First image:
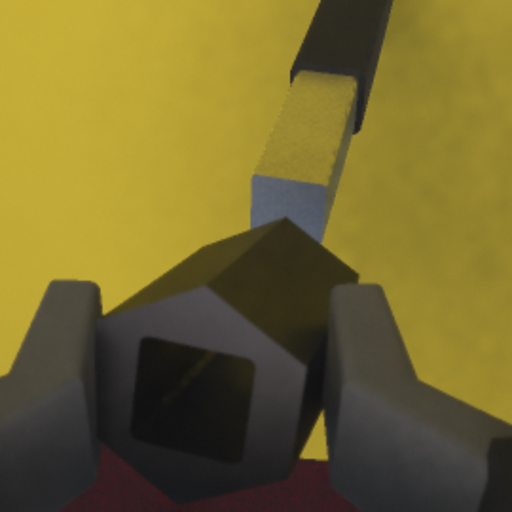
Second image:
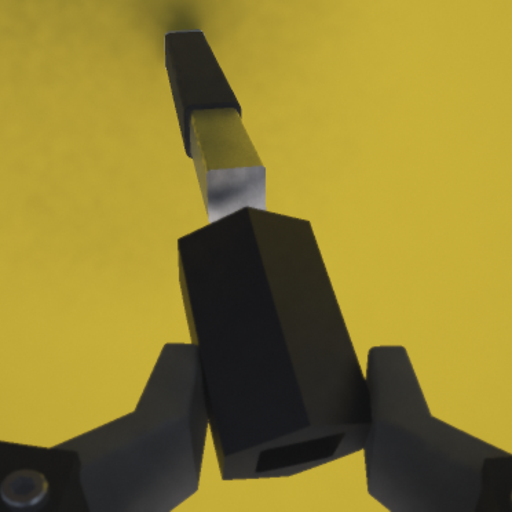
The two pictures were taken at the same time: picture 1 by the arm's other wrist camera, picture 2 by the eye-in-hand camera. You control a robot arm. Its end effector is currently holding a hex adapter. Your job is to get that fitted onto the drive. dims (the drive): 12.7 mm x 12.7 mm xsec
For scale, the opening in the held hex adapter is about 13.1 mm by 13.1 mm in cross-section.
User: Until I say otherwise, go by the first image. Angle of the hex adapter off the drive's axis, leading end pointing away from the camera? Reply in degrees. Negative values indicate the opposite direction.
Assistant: 24
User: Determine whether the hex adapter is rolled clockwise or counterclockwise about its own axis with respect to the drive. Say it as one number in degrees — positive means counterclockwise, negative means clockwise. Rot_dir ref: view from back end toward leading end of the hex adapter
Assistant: 1
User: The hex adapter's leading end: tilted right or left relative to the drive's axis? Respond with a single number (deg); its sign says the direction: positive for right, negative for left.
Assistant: 8
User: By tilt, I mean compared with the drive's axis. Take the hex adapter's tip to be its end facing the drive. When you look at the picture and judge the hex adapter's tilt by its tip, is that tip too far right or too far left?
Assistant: The tip is too far right.
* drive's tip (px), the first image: (287, 210)
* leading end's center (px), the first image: (274, 304)
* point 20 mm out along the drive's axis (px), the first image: (260, 285)
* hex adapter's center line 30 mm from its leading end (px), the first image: (215, 373)
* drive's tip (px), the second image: (236, 195)
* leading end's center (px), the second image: (242, 250)
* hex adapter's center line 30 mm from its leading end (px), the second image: (283, 401)
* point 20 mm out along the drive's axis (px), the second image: (254, 241)
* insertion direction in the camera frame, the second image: [-0.24, -0.33, 0.91]
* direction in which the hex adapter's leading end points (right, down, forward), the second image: [-0.26, -0.69, 0.68]
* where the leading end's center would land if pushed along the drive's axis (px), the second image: (223, 195)
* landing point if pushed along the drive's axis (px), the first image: (304, 213)
